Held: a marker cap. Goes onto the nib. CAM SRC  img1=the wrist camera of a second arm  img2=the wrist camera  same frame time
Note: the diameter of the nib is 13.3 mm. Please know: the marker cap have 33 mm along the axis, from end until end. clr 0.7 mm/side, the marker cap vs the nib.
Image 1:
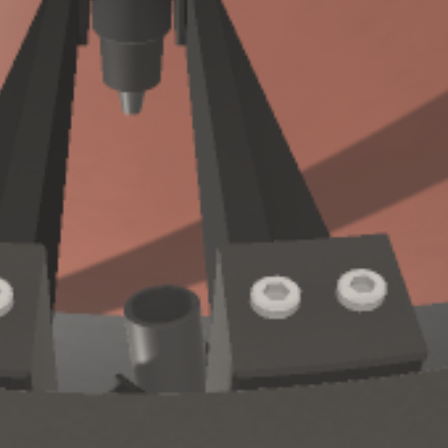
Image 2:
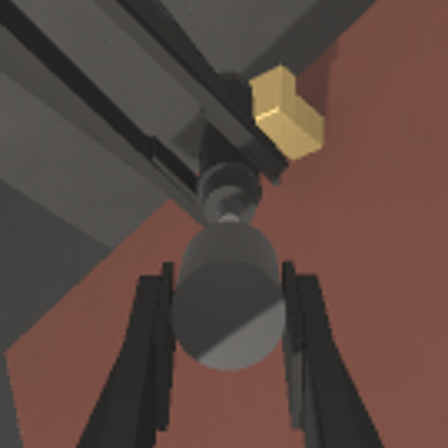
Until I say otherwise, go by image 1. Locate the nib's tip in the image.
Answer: (131, 110)

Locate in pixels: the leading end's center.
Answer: (161, 304)

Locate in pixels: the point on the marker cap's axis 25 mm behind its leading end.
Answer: (172, 382)

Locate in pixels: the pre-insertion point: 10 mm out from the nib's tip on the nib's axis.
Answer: (131, 149)

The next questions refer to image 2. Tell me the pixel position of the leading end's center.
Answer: (229, 267)

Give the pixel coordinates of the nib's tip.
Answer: (229, 221)

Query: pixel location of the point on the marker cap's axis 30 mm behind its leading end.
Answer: (228, 311)

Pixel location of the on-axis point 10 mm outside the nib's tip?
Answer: (229, 237)

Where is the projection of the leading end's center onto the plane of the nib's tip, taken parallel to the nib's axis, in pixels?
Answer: (228, 179)

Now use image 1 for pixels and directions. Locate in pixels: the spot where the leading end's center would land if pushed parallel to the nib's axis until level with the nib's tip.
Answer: (165, 128)

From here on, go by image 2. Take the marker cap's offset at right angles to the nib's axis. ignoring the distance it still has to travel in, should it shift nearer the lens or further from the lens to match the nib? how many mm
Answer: further from the lens, 10.1 mm

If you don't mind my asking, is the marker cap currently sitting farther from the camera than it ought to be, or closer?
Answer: closer

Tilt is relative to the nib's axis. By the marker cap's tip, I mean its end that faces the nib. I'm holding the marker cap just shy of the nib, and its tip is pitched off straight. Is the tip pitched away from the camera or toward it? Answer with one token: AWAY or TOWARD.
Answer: AWAY

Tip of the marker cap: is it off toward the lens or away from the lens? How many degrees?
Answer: Away from the lens, 10.4°
